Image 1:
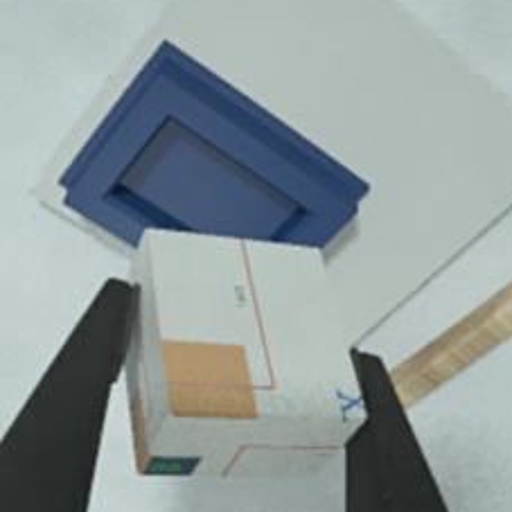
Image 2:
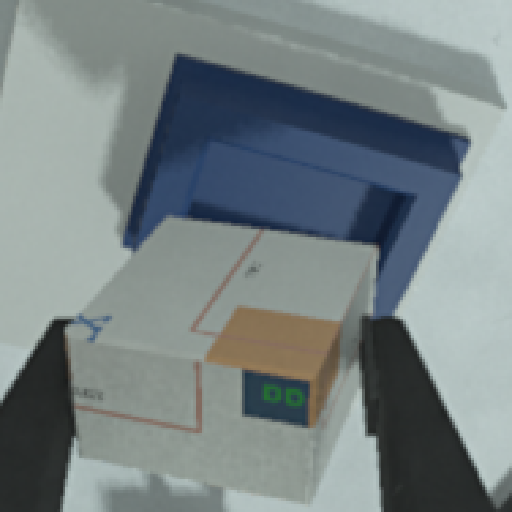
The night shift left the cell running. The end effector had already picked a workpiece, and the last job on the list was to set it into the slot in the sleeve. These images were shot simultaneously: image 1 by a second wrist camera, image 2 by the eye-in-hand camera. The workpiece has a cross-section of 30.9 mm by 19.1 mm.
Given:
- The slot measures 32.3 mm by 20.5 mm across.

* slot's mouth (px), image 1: [208, 207]
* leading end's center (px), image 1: [216, 272]
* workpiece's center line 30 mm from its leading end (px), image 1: [245, 423]
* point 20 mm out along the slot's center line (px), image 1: [200, 270]
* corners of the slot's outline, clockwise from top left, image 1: [169, 121], [309, 216], [243, 283], [108, 198]
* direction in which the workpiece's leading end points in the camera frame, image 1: [-0.20, -0.81, 0.56]
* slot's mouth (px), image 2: [290, 223]
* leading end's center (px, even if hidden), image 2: [269, 288]
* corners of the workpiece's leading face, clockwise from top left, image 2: [173, 219], [373, 248], [365, 357], [176, 324]
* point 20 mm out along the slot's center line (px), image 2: [291, 302]
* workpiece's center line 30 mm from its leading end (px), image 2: [200, 400]
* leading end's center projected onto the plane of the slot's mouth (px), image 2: [271, 218]
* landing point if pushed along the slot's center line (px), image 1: [222, 215]
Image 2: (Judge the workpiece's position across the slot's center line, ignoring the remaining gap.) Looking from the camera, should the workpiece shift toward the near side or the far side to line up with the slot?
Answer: Far side
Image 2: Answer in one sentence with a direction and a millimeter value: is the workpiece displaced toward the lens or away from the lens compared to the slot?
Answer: It is displaced 1 mm toward the lens.
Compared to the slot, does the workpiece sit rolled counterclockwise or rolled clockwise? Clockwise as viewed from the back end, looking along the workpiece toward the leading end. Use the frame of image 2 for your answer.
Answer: counterclockwise
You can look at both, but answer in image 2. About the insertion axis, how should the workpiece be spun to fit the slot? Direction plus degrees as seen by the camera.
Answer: CW 18°
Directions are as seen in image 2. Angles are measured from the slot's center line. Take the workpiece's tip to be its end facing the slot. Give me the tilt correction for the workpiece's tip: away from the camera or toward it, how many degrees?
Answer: Toward the camera, 10°
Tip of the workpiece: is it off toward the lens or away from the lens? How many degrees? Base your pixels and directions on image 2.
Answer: Away from the lens, 10°
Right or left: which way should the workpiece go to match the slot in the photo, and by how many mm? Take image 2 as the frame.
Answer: Right, 3 mm
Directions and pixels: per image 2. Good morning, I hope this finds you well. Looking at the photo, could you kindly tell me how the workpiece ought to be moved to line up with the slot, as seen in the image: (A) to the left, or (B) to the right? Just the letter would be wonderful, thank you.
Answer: B
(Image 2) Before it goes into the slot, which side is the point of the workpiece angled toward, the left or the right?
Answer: It's angled toward the right.
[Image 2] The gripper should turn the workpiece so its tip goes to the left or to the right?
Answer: So the tip goes to the left.
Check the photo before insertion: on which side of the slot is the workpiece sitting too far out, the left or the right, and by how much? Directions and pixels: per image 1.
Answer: The right, 3 mm
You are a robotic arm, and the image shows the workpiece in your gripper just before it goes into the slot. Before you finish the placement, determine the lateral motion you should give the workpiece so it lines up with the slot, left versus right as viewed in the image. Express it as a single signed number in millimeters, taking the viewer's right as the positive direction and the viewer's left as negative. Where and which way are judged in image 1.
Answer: -3 mm
